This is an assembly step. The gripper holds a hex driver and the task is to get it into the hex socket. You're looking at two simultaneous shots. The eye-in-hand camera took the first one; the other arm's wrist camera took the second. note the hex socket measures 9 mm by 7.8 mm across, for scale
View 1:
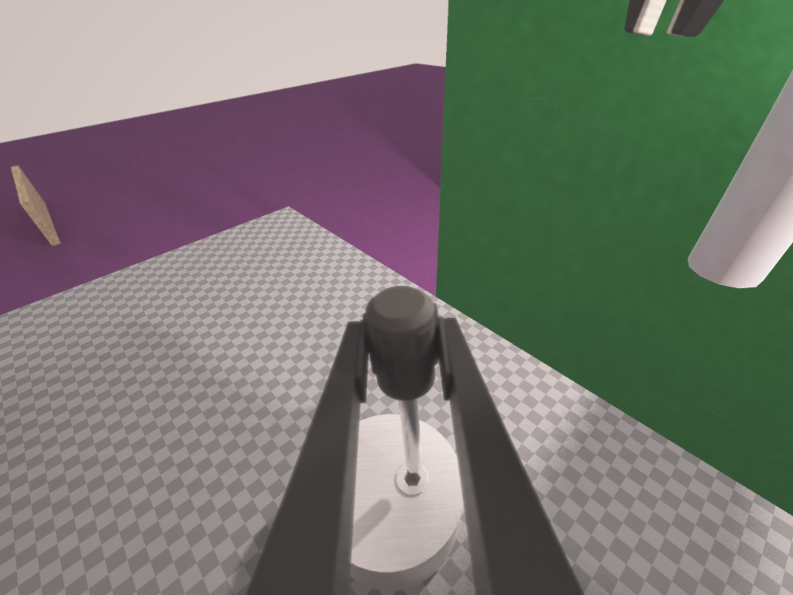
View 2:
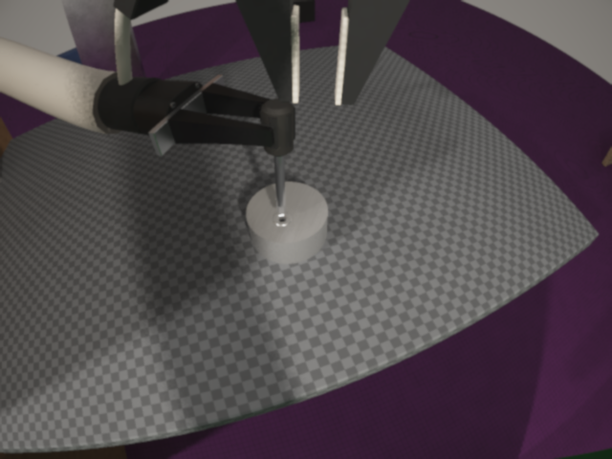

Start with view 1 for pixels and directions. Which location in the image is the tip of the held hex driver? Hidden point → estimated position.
[413, 466]
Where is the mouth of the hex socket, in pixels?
[411, 477]
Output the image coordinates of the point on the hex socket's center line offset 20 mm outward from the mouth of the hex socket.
[411, 460]
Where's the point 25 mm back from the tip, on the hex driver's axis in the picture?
[411, 440]
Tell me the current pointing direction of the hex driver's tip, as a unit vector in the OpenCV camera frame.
[0.07, 0.78, 0.62]
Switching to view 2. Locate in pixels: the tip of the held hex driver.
[281, 211]
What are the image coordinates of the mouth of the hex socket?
[282, 218]
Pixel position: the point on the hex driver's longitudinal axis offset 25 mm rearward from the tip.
[280, 191]
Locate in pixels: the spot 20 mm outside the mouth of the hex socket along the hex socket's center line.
[280, 204]
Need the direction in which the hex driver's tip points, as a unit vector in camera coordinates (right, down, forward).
[-0.01, 0.65, 0.76]
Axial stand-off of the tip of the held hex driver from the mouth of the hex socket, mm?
12.0 mm
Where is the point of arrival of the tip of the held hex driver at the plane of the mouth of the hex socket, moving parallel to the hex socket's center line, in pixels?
[282, 219]
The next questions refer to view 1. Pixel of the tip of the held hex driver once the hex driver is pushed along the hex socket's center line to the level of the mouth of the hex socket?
[414, 476]
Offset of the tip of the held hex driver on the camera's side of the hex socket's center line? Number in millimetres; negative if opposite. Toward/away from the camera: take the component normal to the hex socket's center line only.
-0.8
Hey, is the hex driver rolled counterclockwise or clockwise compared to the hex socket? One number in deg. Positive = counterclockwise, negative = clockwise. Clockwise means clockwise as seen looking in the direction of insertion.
-2.1
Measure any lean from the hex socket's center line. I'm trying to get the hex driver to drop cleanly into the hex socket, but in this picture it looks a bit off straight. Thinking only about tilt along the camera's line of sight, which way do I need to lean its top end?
Toward the camera
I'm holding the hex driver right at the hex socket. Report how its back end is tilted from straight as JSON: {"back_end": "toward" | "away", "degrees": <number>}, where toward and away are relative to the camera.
{"back_end": "away", "degrees": 1.6}
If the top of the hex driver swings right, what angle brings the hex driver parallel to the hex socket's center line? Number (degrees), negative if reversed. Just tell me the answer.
2.2
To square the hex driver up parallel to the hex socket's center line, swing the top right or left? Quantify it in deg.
2.2° right
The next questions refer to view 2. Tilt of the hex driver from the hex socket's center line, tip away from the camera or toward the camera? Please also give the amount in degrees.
1.1° toward
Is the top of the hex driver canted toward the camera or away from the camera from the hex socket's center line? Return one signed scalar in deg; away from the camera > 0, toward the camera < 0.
1.1
